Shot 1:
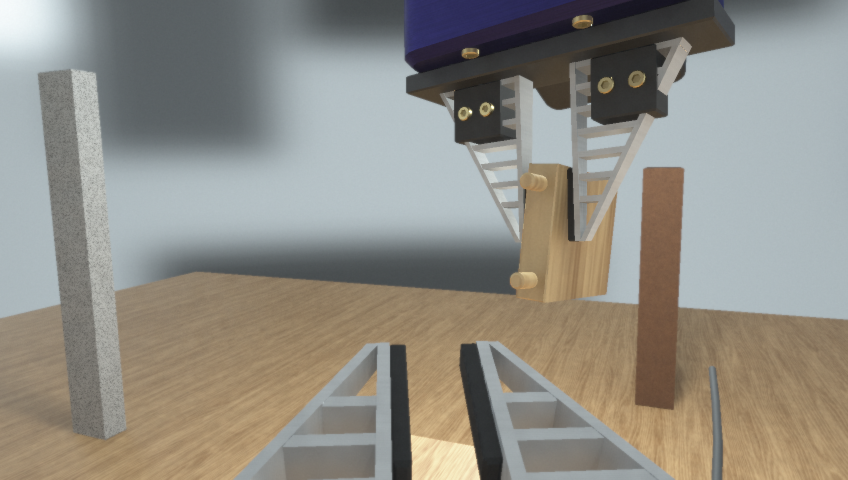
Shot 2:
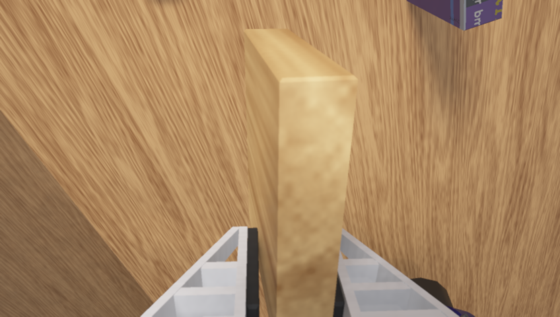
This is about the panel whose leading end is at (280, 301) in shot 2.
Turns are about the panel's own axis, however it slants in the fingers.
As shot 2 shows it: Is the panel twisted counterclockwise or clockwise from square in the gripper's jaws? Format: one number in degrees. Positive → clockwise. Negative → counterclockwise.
-7
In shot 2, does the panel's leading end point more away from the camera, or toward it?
away
